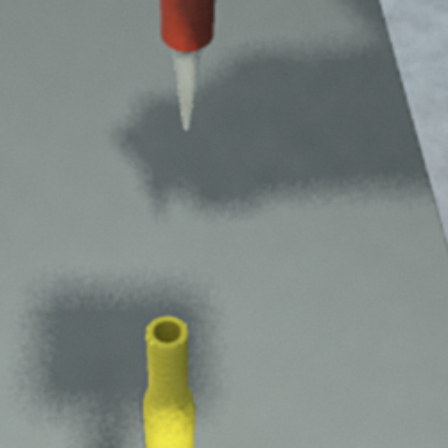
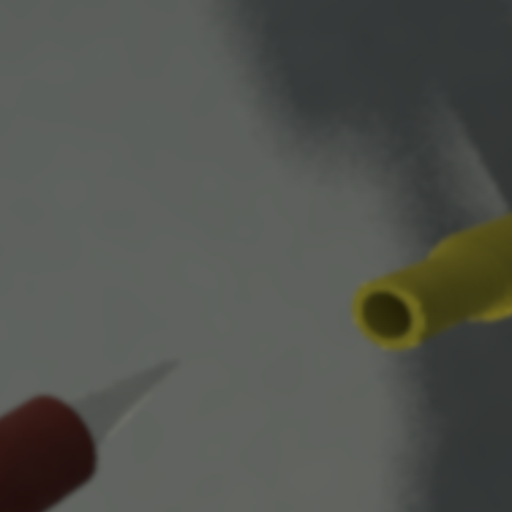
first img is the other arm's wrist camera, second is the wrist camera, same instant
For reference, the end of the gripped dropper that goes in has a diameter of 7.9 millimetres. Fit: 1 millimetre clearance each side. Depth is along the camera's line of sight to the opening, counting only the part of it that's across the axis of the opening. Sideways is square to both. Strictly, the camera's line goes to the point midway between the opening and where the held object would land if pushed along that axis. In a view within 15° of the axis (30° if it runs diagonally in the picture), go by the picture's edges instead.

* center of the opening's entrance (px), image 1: [167, 331]
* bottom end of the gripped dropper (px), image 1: [186, 127]
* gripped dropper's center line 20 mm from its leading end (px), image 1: [186, 66]
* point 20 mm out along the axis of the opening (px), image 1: [166, 292]
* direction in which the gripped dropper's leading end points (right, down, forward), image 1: [0.00, 0.45, 0.89]
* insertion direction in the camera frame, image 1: [0.01, 0.56, 0.83]
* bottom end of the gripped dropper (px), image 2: [175, 362]
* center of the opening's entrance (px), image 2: [386, 315]
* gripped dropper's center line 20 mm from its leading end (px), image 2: [99, 412]
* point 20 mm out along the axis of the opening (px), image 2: [337, 336]
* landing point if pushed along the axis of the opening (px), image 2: [403, 273]
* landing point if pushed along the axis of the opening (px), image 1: [185, 314]
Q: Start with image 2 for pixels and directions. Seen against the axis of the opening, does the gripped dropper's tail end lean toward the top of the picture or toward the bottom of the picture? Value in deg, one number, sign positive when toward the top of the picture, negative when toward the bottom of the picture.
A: -7
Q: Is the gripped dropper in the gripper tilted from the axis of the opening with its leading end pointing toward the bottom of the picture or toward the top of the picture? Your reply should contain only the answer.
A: up
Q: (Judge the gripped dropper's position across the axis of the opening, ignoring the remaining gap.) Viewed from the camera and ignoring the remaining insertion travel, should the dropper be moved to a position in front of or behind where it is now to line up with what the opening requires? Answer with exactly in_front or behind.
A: behind
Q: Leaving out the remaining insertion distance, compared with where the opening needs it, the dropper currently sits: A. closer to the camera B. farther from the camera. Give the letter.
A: A
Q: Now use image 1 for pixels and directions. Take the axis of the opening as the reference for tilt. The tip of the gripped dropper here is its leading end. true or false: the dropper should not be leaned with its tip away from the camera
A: true
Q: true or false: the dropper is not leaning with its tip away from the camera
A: false
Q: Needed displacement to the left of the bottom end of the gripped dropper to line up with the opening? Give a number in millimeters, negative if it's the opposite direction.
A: 6
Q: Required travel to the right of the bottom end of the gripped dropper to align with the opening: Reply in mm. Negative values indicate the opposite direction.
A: -6
